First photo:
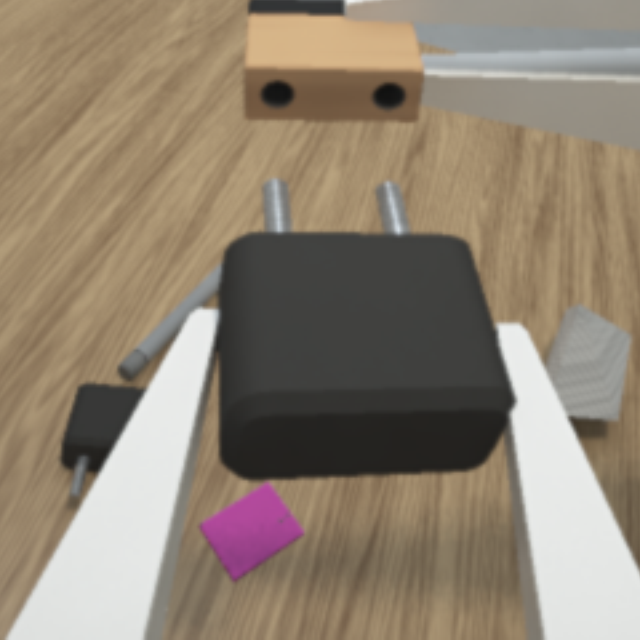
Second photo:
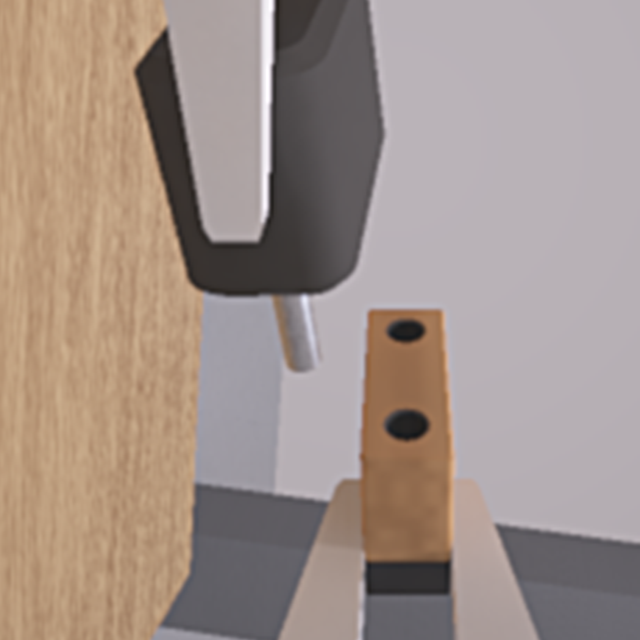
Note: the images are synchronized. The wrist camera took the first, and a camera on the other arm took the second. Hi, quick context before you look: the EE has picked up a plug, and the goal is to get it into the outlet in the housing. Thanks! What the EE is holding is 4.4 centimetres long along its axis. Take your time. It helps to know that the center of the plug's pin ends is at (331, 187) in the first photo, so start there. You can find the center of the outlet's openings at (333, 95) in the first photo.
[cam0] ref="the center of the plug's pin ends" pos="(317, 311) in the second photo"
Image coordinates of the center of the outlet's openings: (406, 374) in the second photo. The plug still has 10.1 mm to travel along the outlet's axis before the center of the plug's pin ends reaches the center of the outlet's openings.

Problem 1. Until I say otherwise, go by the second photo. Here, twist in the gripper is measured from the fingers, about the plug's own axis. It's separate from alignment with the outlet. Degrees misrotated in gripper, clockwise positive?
+9°
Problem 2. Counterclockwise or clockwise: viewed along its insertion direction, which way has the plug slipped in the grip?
It has slipped clockwise in the grip.
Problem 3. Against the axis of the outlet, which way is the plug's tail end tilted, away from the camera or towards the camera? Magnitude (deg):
towards, 4°
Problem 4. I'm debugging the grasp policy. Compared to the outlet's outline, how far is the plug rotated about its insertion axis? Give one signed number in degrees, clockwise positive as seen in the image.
5°
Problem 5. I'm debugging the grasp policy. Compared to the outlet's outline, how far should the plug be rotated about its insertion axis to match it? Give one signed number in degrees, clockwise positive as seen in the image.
-5°
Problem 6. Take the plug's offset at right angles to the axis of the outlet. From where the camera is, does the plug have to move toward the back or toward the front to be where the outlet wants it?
front
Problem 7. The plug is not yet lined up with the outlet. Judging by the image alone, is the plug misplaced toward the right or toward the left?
Toward the left
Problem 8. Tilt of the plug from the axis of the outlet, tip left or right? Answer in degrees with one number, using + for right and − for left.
5
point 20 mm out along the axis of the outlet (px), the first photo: (340, 173)
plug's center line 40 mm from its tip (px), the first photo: (366, 416)
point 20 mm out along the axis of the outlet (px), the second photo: (405, 245)
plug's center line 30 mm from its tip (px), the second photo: (280, 105)
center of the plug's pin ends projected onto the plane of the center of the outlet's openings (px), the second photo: (320, 373)
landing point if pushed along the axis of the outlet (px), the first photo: (328, 148)
